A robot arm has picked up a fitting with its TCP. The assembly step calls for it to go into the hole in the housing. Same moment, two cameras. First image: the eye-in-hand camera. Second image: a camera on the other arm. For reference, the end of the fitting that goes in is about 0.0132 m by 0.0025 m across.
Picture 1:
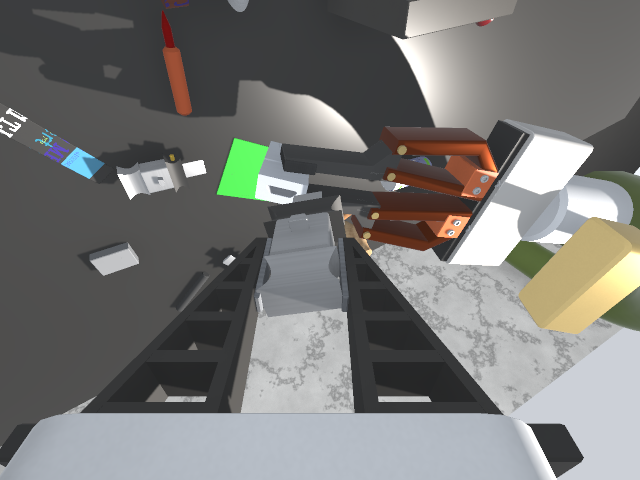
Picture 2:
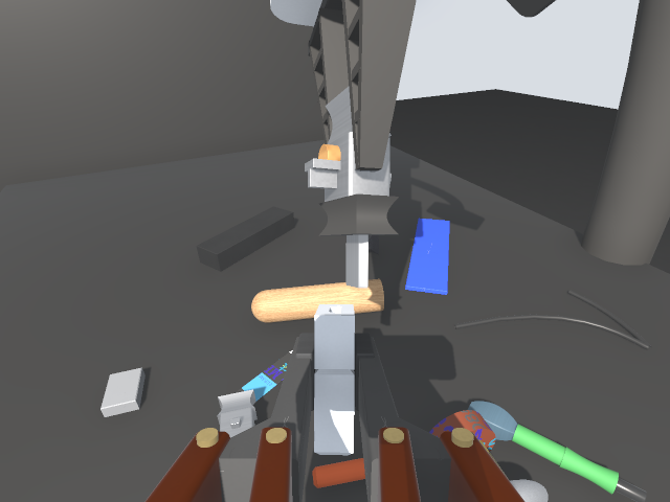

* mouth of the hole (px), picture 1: (281,192)
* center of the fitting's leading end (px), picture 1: (308,195)
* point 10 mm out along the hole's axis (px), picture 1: (278,202)
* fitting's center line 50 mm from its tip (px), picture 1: (303,271)
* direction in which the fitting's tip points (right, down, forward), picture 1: [0.00, -0.61, 0.80]
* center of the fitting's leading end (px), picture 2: (355,286)
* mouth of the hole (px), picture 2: (335,309)
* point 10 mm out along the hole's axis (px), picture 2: (335,281)
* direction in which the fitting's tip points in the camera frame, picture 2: [-0.01, 1.00, 0.02]
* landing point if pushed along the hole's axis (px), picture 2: (354,315)
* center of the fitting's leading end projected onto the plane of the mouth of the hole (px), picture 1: (308,185)
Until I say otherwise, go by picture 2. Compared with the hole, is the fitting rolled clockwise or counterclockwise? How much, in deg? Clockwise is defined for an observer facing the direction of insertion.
counterclockwise, 26 deg
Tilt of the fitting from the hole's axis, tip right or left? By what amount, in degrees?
0 deg
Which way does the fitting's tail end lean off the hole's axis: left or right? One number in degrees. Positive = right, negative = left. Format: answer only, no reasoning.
0
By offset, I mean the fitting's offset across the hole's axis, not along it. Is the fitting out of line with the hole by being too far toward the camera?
Yes
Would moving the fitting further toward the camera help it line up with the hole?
No
